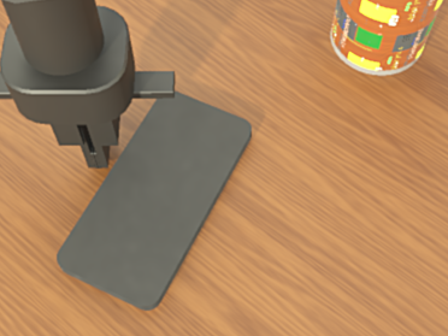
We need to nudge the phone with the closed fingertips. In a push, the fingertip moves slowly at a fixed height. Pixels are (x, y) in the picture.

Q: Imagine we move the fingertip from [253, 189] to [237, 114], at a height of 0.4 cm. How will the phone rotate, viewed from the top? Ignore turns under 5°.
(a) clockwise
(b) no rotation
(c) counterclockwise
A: c
